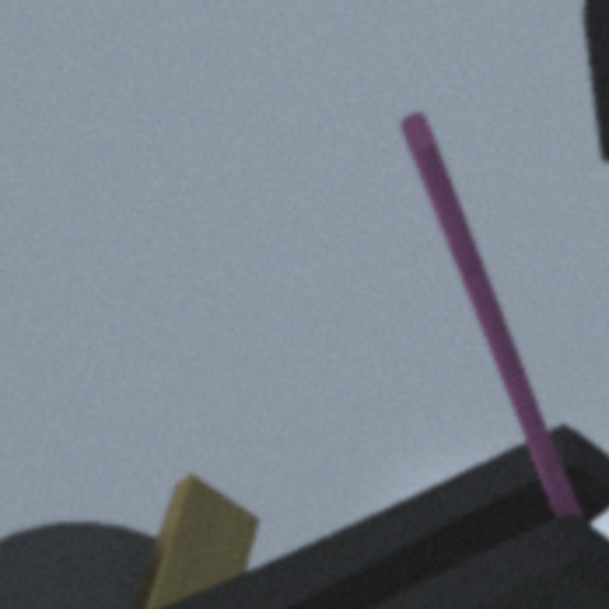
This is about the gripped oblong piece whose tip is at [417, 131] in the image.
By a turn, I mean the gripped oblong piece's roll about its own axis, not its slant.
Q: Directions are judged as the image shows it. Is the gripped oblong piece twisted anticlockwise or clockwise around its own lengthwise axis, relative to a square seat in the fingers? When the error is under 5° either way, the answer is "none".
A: Anticlockwise

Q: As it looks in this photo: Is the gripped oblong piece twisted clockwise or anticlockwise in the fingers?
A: Anticlockwise
